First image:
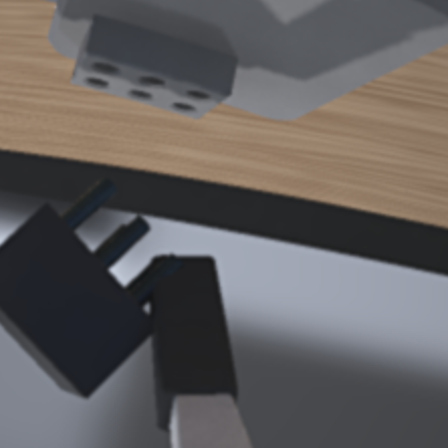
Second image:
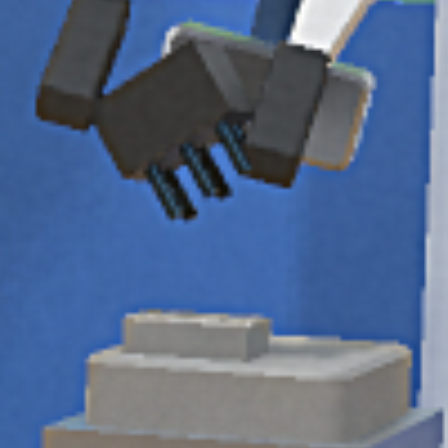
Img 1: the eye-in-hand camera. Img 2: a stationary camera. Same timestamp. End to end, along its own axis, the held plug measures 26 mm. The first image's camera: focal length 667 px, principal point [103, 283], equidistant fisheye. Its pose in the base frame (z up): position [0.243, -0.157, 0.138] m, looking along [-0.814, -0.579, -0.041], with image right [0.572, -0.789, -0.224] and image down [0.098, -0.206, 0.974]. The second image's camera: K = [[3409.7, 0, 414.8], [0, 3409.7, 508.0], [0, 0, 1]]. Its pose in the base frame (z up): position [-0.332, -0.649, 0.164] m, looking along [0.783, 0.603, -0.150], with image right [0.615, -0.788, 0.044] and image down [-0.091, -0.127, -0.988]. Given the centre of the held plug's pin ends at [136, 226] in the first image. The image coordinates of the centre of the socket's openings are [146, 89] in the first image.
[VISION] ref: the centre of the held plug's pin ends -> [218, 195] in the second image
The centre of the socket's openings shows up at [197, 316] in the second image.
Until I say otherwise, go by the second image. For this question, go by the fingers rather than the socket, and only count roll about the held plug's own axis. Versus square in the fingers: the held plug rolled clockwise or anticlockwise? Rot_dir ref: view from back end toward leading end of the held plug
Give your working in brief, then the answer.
Across its leading end, its midline runs from [179, 220] to [258, 171]
Square in the fingers, that would run from [176, 217] to [261, 173]
So it's rolled about 21° clockwise
So: clockwise
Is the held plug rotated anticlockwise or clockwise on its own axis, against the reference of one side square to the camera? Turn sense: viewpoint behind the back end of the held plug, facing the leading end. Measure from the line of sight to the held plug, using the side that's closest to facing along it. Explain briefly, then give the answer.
Across its leading end, its midline runs from [179, 220] to [258, 171]
Square to the camera, that would run from [176, 218] to [260, 172]
So it's rolled about 15° clockwise
So: clockwise
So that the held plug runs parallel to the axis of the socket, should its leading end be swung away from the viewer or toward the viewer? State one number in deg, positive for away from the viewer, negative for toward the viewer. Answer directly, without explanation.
18
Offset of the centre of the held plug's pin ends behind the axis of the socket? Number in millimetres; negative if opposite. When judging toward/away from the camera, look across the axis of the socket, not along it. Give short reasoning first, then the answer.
The second image: leading end at [218, 195], socket at [197, 316]
The first image: leading end at [136, 226], socket at [146, 89]
Let g be the gap along the axis, d the offset away from the second image's camera, and s the offset to the right in the second image
s ≈ 3.2 mm
In the second image it looks 23.1 mm out along the axis: 1.0 g + 0.1 d = 23.1
In the first image it looks 22.2 mm out along the axis: 0.94 g - 0.33 d - 0.03 s = 22.2
Solving: g = 23.2 mm, d = -1.4 mm
So: -1.4
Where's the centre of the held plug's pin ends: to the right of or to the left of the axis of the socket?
right
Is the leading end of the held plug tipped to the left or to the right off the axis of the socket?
right
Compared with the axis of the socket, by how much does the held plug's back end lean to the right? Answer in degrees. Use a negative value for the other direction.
-30
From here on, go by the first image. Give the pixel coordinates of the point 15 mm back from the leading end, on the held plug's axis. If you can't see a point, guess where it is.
[70, 288]
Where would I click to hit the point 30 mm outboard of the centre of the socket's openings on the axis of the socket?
[107, 261]
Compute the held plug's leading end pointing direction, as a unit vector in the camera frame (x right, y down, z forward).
[0.70, -0.67, 0.24]
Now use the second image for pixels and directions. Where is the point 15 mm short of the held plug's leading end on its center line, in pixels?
[181, 127]
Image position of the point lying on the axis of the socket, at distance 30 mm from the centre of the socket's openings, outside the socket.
[203, 159]
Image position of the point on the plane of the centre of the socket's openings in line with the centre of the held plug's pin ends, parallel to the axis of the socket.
[214, 318]
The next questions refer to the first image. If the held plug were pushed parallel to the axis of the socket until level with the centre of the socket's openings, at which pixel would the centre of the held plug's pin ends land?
[165, 95]
